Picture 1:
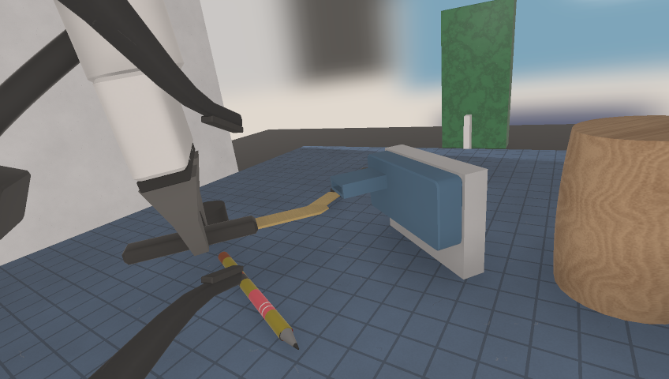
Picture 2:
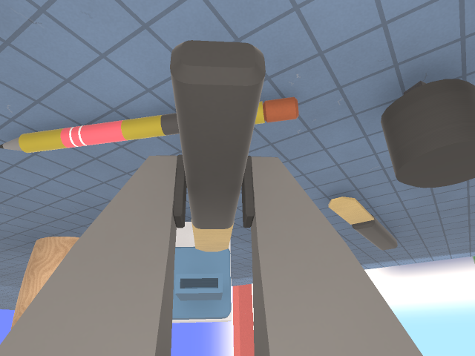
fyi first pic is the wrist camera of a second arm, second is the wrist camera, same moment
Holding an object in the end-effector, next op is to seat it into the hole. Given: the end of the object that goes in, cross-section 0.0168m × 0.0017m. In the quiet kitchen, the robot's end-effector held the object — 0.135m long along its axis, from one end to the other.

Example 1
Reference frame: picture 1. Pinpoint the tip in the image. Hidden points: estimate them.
[327, 206]

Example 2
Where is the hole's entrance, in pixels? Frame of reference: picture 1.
[336, 187]

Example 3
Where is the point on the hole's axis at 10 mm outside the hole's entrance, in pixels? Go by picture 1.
[323, 190]

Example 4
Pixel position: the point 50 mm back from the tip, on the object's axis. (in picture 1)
[260, 222]

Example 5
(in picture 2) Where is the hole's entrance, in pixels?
[199, 283]

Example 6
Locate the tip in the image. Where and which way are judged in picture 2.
[211, 250]

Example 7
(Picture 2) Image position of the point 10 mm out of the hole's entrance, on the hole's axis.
[198, 280]

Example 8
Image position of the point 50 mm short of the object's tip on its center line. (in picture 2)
[212, 220]

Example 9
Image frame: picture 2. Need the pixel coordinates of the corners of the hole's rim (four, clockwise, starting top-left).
[180, 278], [218, 278], [218, 287], [179, 288]

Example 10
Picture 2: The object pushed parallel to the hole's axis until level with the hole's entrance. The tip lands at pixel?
[211, 254]

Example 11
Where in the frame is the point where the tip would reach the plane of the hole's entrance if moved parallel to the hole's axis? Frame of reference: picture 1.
[336, 204]

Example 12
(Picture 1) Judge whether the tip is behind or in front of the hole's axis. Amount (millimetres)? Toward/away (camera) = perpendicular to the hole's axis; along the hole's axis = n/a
Behind, 11.8 mm

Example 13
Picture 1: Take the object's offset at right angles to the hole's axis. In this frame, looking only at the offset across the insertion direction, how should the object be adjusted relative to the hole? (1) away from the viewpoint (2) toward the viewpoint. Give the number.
2

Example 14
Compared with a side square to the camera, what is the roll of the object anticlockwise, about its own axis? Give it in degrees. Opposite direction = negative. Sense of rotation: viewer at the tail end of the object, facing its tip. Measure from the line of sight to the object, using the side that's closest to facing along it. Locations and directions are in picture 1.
-22

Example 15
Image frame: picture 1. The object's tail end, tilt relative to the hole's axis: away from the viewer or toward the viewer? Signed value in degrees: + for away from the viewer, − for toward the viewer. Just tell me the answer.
0

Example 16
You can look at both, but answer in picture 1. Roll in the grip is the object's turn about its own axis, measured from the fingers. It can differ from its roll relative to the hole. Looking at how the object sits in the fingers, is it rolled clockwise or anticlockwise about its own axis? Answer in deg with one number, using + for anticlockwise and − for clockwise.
0

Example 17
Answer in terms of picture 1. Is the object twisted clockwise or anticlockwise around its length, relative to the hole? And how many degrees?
0°

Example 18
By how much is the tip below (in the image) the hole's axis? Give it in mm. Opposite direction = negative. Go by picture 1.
12.2

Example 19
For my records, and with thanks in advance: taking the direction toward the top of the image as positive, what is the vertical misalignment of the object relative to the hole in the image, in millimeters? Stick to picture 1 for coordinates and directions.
-12.2 mm
